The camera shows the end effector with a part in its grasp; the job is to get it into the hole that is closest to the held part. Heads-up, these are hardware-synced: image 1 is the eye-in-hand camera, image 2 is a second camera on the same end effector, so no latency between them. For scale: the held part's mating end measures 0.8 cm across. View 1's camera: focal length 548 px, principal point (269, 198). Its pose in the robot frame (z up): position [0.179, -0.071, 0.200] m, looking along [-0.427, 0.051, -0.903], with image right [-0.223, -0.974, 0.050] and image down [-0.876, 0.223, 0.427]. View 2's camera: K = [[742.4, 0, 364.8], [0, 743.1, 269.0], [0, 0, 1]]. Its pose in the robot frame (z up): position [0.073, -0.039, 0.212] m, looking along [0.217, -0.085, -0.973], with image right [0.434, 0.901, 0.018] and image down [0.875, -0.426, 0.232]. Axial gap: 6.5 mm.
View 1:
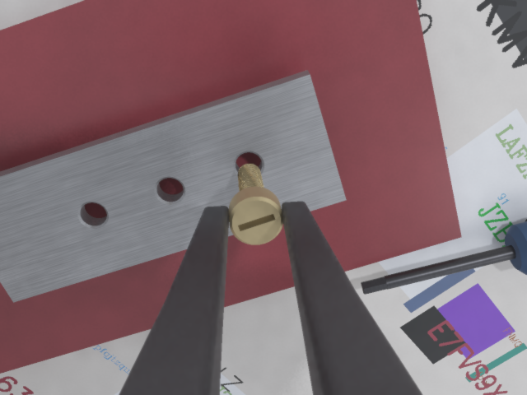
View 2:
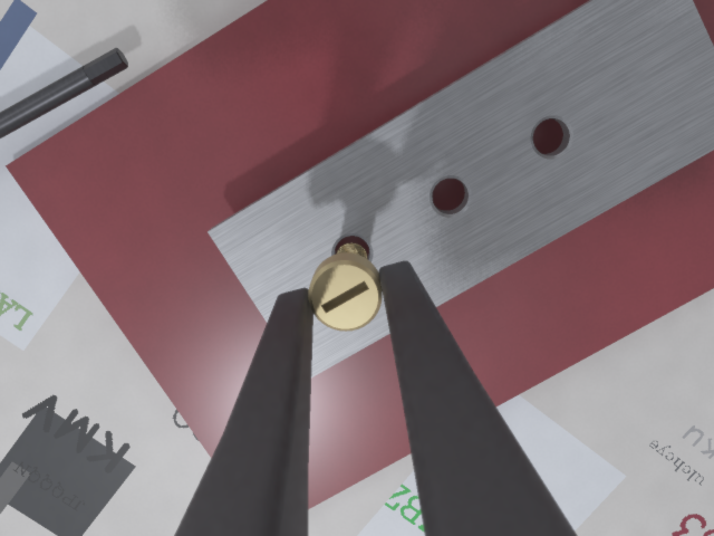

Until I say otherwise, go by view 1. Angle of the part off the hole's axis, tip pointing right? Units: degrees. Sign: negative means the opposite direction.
-2

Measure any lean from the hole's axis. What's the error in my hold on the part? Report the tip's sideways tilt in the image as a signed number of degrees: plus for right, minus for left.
-2°

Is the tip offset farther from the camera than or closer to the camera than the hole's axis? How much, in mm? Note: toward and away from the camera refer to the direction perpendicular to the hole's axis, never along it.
farther, 0.4 mm

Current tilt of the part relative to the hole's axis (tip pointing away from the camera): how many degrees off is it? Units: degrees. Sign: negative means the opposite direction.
0
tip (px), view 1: (249, 174)
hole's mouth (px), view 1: (248, 165)
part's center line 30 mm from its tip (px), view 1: (255, 214)
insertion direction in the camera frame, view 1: [-0.05, -0.43, 0.90]
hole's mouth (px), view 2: (352, 254)
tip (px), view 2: (351, 257)
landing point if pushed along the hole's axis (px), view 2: (351, 252)
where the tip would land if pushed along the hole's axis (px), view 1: (248, 166)
